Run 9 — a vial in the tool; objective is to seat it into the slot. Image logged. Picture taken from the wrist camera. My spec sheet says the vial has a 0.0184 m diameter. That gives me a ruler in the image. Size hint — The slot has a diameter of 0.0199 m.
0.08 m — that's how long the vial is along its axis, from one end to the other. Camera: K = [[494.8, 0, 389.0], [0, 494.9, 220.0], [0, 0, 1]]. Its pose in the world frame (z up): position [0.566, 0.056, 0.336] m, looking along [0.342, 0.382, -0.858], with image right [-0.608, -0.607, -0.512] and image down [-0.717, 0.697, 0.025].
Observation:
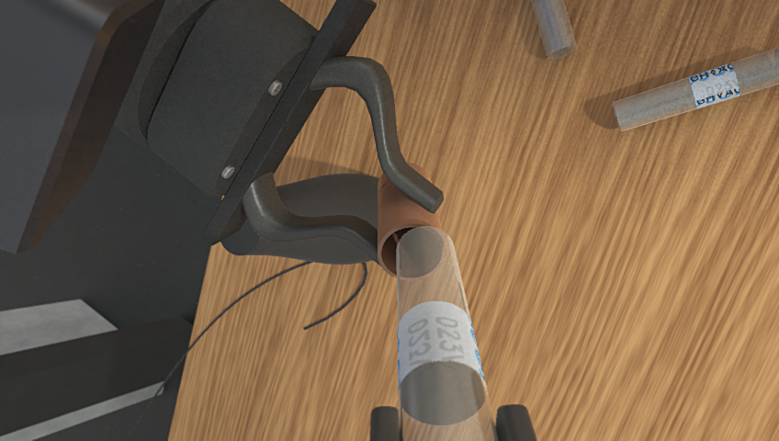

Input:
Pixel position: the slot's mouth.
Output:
(411, 253)

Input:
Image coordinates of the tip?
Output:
(425, 250)

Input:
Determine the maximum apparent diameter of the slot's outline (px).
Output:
61 px

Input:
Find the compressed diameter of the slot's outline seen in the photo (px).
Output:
50 px

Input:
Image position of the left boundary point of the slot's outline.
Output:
(381, 257)

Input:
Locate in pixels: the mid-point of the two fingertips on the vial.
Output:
(447, 425)

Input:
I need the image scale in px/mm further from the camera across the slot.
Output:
2.6

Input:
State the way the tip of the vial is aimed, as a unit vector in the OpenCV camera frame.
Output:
[0.00, -0.45, 0.90]

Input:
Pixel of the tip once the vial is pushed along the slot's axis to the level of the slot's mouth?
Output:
(424, 243)

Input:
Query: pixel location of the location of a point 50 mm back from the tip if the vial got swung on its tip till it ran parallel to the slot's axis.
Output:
(442, 369)

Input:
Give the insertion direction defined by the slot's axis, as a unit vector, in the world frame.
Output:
[0.66, 0.00, -0.75]

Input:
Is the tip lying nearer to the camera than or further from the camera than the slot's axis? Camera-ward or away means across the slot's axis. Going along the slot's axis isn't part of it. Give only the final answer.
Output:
Nearer

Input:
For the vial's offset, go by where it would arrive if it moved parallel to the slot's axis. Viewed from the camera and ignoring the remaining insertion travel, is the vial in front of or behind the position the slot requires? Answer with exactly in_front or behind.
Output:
in_front

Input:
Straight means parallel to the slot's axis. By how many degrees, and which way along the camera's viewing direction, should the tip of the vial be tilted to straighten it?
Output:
3.3° toward the camera

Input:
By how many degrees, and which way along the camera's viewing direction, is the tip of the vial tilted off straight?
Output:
3.3° away from the camera

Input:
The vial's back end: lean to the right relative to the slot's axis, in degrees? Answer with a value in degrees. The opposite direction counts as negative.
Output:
-0.9

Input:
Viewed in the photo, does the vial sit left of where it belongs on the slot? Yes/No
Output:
No

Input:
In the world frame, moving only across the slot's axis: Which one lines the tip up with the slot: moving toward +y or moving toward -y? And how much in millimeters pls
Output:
+y, 5.3 mm

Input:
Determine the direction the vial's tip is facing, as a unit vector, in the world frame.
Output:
[0.62, 0.03, -0.78]
